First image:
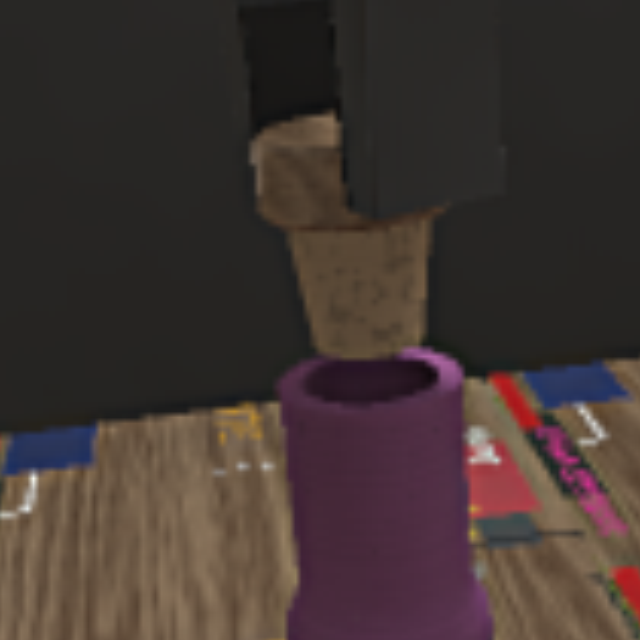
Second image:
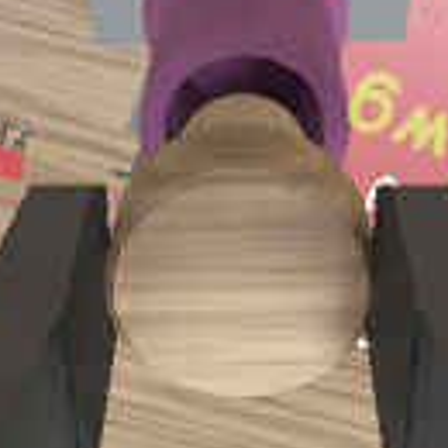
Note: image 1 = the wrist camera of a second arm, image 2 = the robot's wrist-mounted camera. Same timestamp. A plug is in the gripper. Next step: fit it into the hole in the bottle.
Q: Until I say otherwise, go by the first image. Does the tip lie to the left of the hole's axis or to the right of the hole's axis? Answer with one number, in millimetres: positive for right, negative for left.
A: 0.3
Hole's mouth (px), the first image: [369, 378]
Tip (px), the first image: [368, 340]
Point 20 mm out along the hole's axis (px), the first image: [358, 251]
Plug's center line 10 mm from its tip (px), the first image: [363, 276]
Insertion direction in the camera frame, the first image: [0.10, 0.92, 0.38]
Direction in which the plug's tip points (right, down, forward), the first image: [0.10, 0.92, 0.38]
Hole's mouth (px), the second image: [244, 129]
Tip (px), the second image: [242, 152]
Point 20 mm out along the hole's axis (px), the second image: [244, 204]
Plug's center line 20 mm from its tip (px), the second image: [241, 232]
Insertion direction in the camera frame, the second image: [0.01, -0.57, 0.82]
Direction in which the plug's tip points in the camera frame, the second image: [0.01, -0.57, 0.82]
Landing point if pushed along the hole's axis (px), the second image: [242, 131]
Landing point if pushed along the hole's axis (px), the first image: [371, 378]
